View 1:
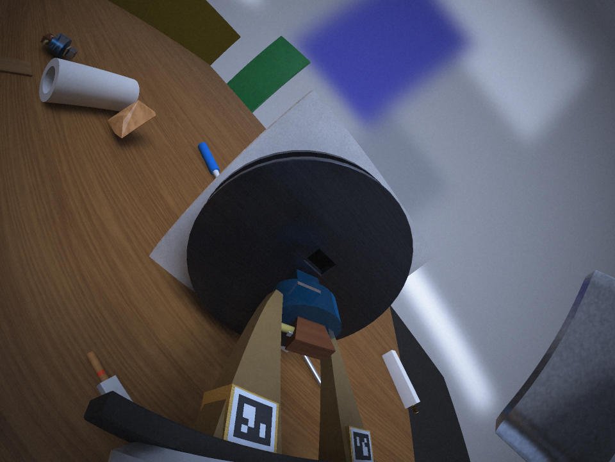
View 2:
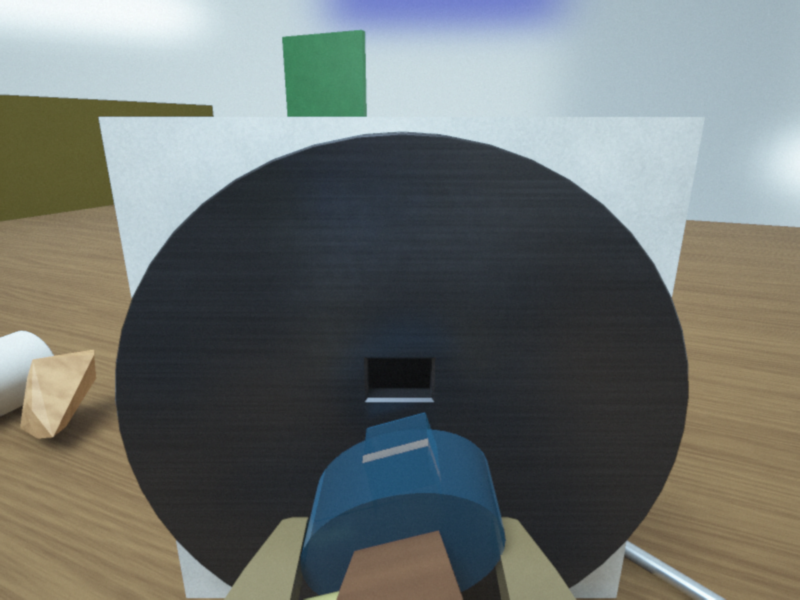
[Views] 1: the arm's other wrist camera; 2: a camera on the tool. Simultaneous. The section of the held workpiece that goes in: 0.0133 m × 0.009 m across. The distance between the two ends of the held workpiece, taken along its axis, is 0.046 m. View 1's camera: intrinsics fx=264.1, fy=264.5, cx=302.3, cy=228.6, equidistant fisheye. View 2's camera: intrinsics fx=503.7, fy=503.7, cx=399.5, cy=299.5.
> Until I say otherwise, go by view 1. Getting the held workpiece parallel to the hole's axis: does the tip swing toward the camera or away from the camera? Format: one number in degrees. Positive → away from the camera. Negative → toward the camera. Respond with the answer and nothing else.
0
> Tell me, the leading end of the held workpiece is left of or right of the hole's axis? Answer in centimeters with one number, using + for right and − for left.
-1.04
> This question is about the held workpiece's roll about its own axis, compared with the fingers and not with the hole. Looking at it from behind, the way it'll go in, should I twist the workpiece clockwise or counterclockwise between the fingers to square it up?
clockwise
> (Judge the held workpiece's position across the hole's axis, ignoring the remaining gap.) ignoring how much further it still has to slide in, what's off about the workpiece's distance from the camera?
it's too far
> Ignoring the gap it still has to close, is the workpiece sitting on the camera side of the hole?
No
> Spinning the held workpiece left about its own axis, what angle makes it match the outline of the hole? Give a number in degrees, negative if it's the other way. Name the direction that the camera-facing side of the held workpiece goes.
-18
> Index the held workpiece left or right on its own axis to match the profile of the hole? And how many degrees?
18 deg right
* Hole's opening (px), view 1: x=320, y=263
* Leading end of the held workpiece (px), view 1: x=303, y=279
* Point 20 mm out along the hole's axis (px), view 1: x=325, y=288
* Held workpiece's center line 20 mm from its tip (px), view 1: x=305, y=305
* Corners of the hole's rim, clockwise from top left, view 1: x=305, y=260, x=319, y=249, x=335, y=265, x=321, y=275
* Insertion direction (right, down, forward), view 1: [-0.07, -0.47, 0.88]
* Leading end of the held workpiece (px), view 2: x=402, y=436
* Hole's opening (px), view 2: x=399, y=379
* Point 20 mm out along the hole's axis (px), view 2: x=399, y=433
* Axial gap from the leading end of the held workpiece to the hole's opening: 0.22 cm
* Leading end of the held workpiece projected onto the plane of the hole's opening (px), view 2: x=402, y=430
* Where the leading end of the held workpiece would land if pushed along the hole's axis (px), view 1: x=302, y=276
